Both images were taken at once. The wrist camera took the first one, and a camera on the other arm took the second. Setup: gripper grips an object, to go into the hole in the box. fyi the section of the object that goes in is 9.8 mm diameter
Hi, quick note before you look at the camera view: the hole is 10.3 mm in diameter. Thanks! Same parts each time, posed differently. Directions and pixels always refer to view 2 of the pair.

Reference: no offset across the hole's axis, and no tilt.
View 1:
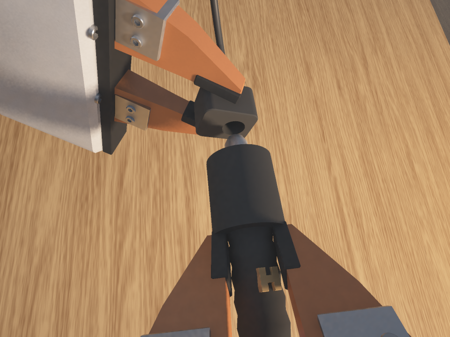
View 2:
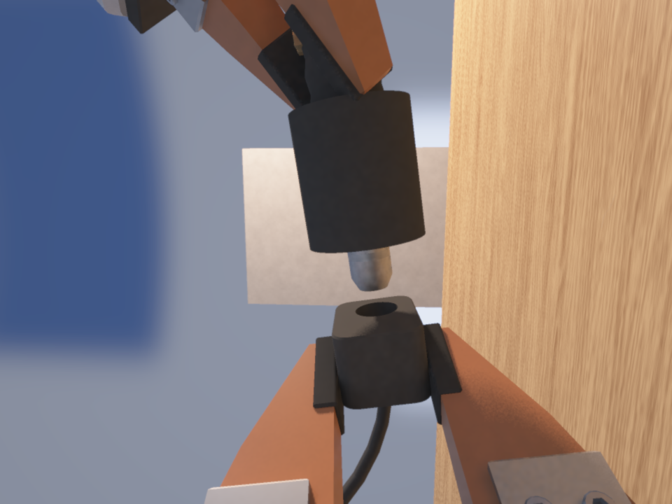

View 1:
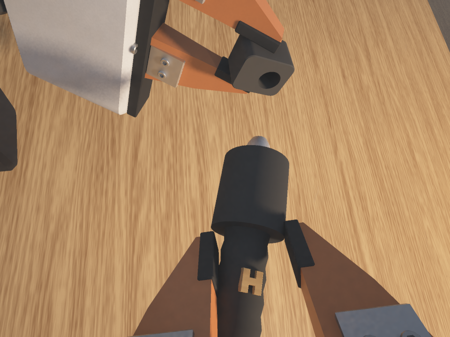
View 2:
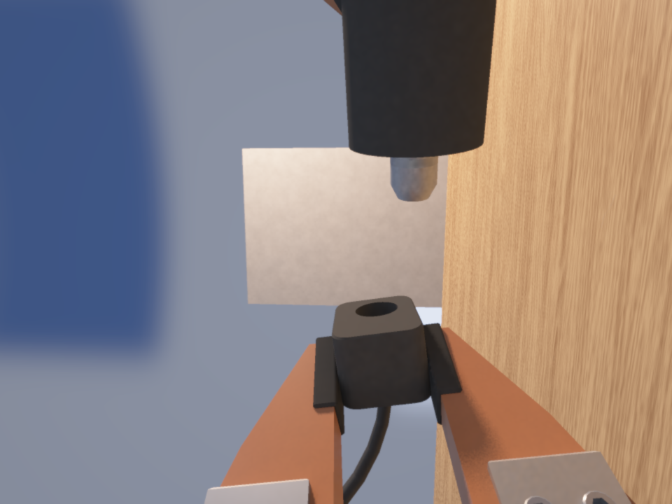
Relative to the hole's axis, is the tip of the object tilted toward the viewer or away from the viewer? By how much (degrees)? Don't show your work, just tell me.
away, 15°
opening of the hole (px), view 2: (376, 308)

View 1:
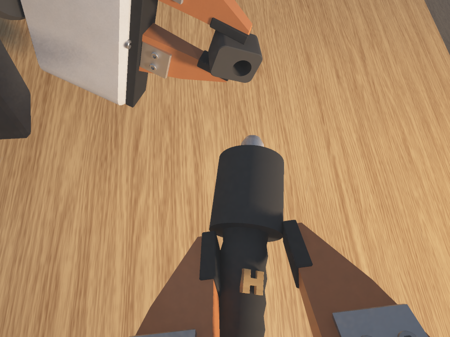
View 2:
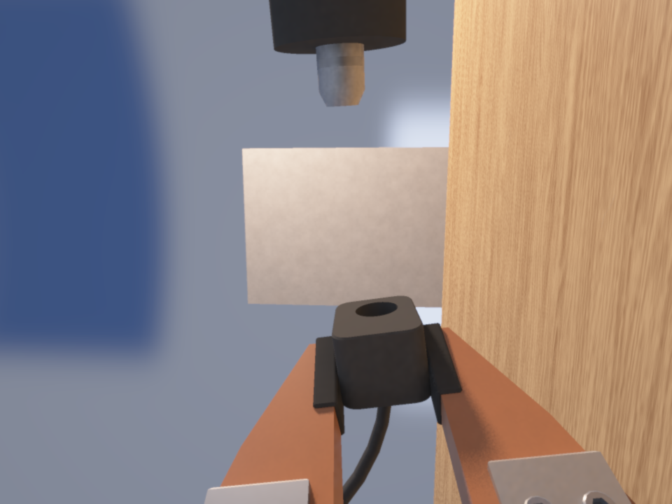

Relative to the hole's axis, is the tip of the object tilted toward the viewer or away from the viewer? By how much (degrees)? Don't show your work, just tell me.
away, 11°
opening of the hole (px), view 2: (376, 308)

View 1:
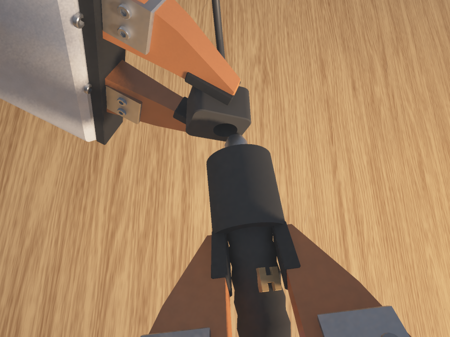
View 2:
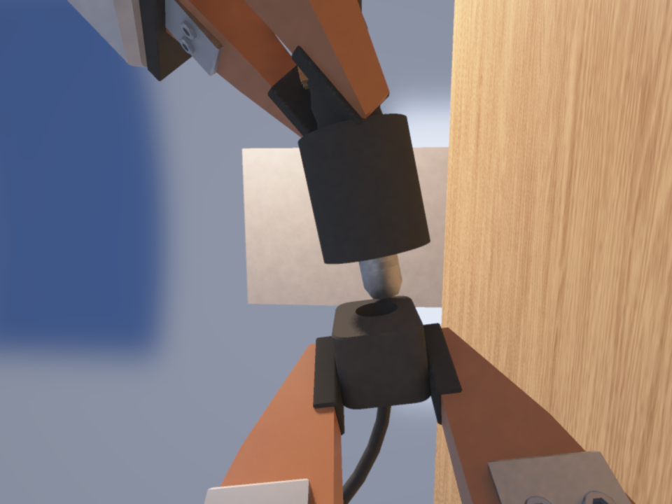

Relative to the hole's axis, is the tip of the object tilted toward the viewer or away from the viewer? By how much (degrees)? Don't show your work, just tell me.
toward, 4°
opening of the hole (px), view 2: (376, 308)

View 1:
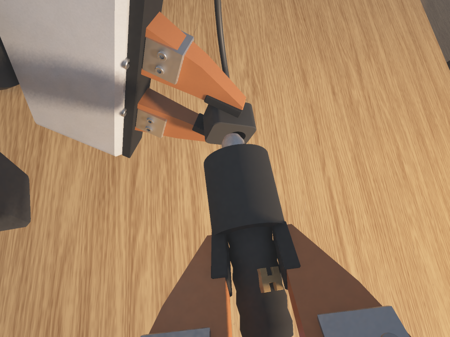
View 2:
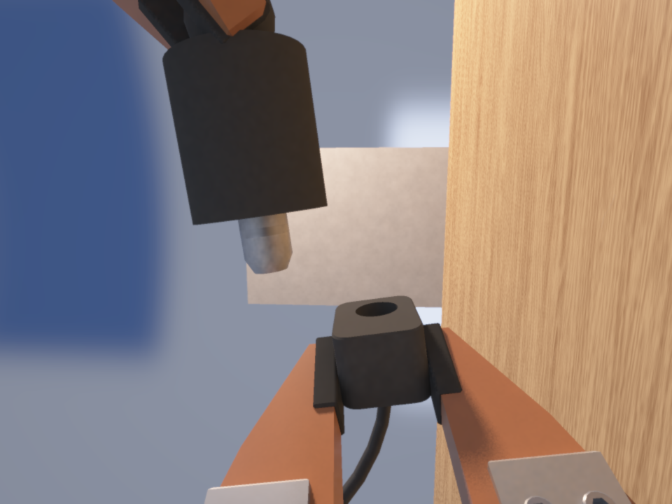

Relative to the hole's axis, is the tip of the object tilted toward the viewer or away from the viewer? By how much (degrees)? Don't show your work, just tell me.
toward, 2°
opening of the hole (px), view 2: (376, 308)
